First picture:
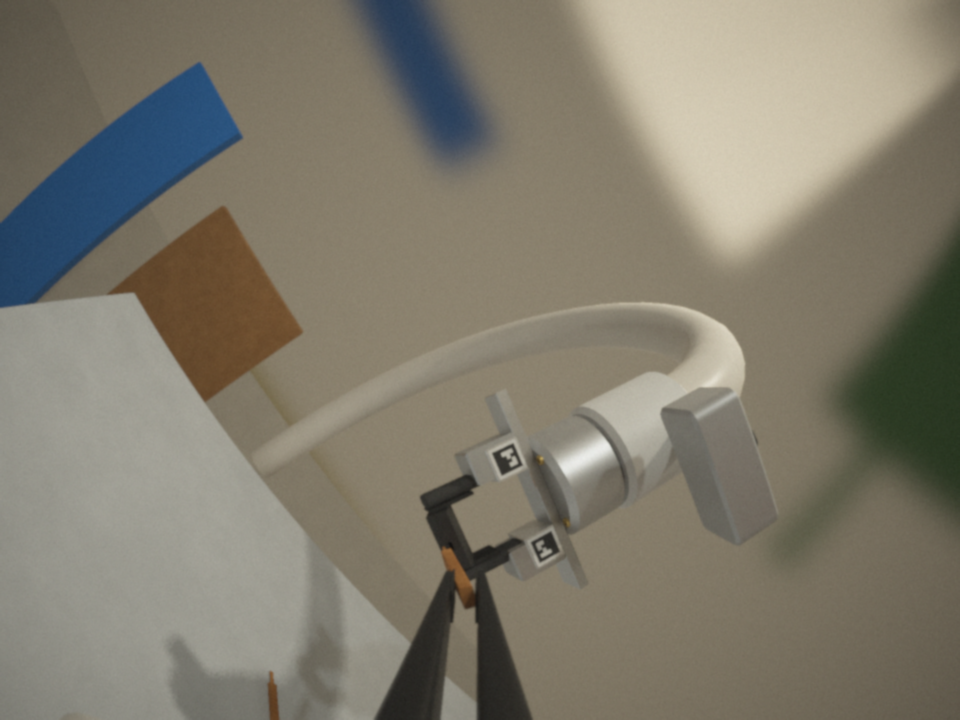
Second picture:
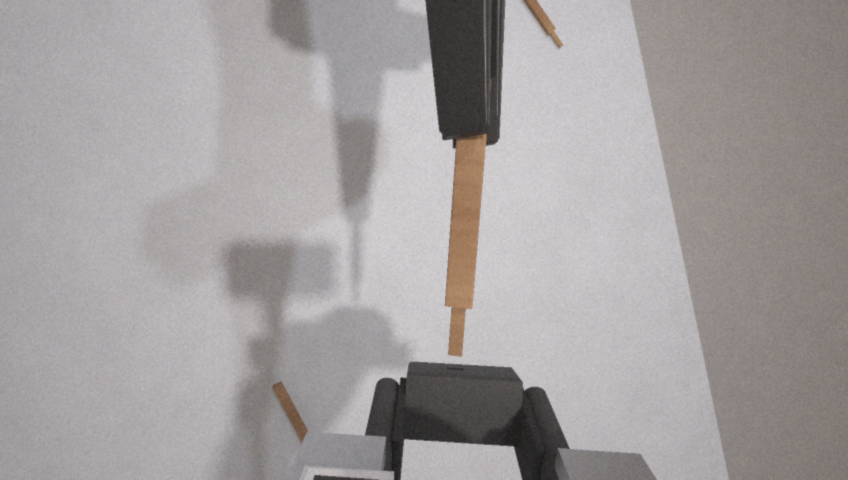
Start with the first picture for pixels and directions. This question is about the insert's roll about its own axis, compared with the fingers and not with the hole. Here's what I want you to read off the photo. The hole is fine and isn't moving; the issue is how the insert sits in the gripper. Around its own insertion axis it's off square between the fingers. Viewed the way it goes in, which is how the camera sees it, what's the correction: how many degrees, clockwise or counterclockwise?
15 degrees clockwise

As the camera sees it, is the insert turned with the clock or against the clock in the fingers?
against

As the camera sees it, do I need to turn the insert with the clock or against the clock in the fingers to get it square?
with

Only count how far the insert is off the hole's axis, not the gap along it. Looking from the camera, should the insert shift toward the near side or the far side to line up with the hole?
Near side

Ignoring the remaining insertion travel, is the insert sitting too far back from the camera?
Yes.

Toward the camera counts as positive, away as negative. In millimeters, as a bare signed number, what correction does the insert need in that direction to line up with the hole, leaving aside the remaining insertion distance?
1.7

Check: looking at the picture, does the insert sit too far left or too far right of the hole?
Too far left

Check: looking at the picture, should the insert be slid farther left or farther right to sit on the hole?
Farther right

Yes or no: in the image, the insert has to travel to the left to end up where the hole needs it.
No

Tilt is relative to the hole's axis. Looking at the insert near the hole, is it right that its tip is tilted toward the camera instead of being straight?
No

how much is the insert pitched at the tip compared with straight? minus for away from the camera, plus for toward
-7°

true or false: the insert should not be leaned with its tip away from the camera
true

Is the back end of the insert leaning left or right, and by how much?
Right, 9°
